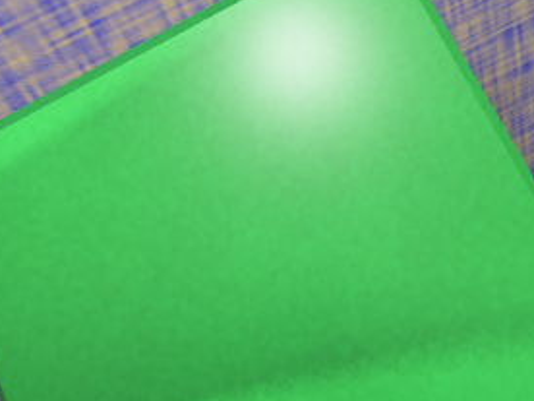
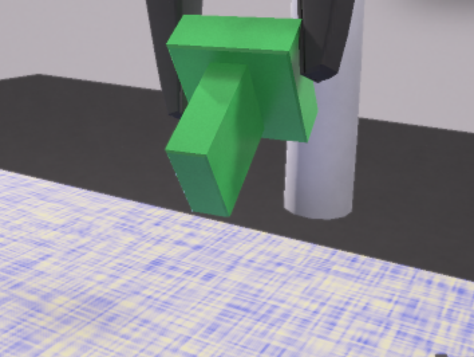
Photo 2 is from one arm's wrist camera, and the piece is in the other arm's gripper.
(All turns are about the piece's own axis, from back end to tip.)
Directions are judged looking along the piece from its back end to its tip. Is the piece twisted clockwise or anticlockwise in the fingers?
Anticlockwise
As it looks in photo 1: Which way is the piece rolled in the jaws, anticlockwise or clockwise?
Anticlockwise
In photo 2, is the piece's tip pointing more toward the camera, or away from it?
Toward
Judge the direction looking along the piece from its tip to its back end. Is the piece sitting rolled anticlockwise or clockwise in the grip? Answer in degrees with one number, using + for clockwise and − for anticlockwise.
25
